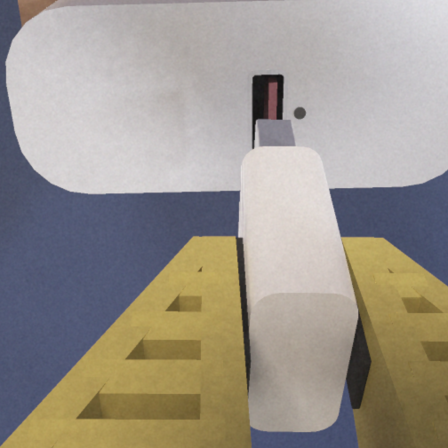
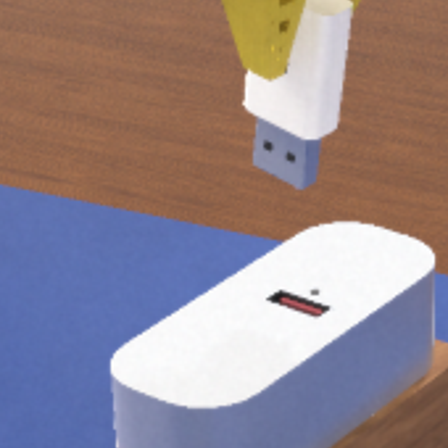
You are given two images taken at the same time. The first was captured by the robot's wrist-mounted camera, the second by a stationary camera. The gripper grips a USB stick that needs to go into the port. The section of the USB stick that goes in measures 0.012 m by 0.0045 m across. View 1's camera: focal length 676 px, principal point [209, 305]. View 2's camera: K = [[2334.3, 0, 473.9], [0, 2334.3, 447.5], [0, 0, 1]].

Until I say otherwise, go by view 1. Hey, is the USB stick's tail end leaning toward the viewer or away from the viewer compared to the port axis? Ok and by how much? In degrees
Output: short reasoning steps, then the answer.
If it were straight, the USB stick would be seen about 20° from end-on
It's seen about 29° from end-on
Its tail end leans 29 - 20 = 9° away from the viewer, so its tip points toward the viewer
Answer: Away, 9 degrees
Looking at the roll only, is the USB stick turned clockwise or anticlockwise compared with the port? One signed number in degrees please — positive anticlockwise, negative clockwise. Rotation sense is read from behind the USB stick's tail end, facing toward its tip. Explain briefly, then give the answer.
Across its tip, its midline runs from [253, 161] to [288, 162]
Matched to the port, that would run from [253, 162] to [288, 161]
So it's rolled about 2° clockwise
Answer: -2
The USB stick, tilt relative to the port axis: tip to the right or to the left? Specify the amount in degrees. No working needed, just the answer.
Right, 3 degrees
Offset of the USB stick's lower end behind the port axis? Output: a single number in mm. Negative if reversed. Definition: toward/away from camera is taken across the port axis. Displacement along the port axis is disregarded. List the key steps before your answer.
View 1: tip at [270, 162], port at [267, 113]
View 2: tip at [284, 173], port at [298, 303]
Let g be the gap along the axis, d the offset away from view 1's camera, and s the offset to the right in view 1
s ≈ -1.1 mm
In view 1 it looks 6.0 mm out along the axis: 0.28 g + 0.96 d + 0.02 s = 6.0
In view 2 it looks 24.2 mm out along the axis: 0.87 g - 0.19 d + 0.45 s = 24.2
Solving: g = 28.0 mm, d = -1.9 mm
Answer: -1.9
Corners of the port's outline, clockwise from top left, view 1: [252, 74], [284, 74], [281, 149], [251, 150]
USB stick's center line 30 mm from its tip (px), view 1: [290, 313]
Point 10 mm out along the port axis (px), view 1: [271, 131]
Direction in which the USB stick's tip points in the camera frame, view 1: [0.01, -0.65, 0.76]
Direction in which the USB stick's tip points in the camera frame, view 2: [-0.15, 0.78, 0.61]
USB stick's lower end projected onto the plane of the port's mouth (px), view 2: [287, 304]
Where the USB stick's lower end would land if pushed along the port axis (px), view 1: [258, 104]
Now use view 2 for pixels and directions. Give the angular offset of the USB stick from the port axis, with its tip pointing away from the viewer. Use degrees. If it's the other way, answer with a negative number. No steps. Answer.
6
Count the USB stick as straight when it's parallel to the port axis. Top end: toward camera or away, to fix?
away
